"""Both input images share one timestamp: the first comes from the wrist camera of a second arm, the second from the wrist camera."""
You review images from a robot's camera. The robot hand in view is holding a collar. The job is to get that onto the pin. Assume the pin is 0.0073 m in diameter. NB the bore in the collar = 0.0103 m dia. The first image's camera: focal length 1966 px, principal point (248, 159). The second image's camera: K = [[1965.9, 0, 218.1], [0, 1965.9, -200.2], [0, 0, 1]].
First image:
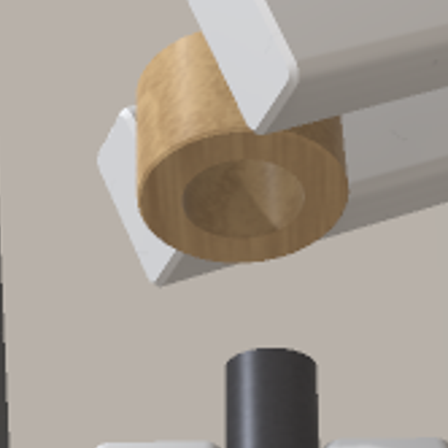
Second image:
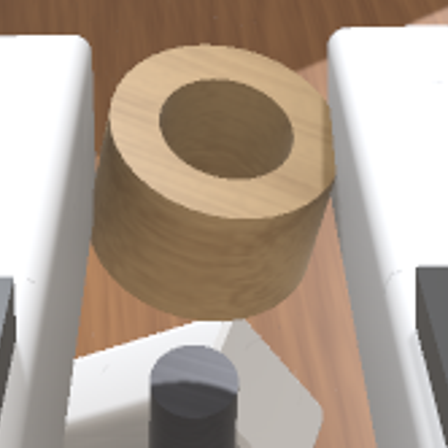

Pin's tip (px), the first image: (270, 368)
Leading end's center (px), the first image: (243, 200)
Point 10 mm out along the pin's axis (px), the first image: (269, 258)
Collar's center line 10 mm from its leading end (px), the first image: (238, 111)
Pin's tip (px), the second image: (194, 380)
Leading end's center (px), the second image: (199, 232)
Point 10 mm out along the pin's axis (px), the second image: (196, 299)
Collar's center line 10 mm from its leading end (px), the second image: (222, 144)
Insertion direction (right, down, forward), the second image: [-0.03, 0.81, 0.58]
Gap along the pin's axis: 15 mm
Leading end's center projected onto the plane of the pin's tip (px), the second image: (195, 359)
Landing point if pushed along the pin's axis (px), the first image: (244, 365)

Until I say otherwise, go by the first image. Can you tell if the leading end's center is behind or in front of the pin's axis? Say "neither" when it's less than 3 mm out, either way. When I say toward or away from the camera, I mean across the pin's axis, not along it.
neither

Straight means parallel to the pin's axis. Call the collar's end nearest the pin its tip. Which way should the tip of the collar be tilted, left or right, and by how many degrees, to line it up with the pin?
Left, 2.2 degrees

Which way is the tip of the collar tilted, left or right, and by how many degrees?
Right, 2.2 degrees

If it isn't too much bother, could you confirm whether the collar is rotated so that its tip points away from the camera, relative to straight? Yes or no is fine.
No

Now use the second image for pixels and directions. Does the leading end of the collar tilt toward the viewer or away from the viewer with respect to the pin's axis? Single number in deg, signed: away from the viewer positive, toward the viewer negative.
0.5
